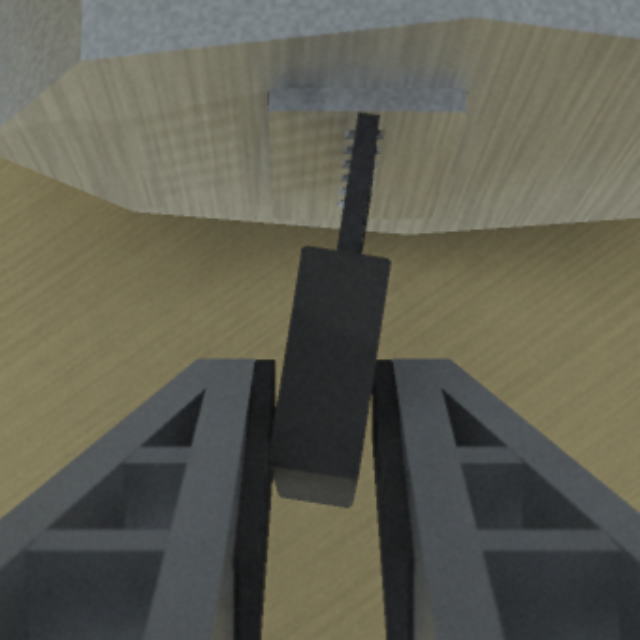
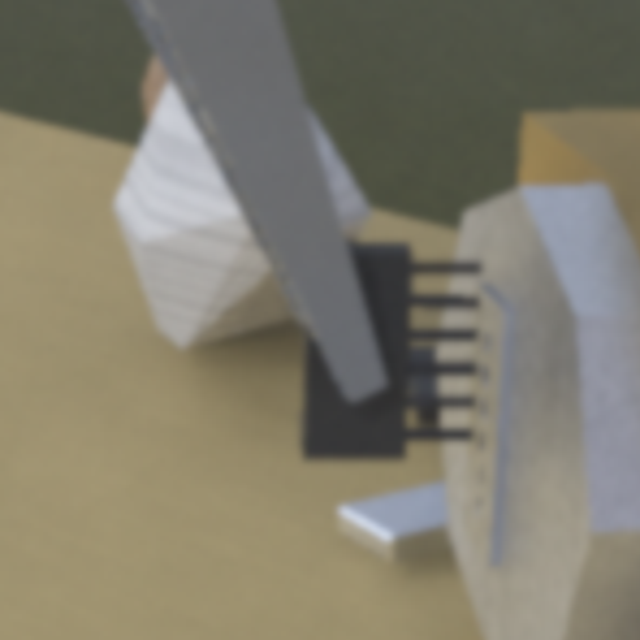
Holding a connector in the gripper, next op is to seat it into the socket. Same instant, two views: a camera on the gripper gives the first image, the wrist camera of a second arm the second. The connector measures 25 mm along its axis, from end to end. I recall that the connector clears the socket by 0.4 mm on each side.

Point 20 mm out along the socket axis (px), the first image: [360, 419]
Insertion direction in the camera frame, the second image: [0.97, -0.04, 0.24]
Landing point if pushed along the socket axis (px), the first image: [365, 138]
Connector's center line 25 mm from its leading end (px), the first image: [314, 487]
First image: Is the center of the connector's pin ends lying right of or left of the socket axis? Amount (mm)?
0 mm
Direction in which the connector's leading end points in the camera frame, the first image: [0.15, -0.97, 0.20]
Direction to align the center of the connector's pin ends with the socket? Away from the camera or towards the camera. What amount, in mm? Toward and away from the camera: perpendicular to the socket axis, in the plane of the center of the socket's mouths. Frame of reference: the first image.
Away, 11 mm
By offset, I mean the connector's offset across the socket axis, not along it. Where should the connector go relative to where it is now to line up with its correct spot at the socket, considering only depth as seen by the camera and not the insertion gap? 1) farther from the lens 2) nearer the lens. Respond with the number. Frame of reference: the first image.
1
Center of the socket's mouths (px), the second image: [482, 424]
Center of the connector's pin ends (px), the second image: [477, 352]
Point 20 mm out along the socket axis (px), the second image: [350, 431]
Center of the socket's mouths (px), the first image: [359, 171]
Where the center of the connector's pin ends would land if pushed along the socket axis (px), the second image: [486, 351]
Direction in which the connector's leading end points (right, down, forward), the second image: [1.00, 0.00, 0.10]
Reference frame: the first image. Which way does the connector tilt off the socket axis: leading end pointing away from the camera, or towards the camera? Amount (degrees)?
Away, 0.2°
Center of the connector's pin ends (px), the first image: [365, 157]
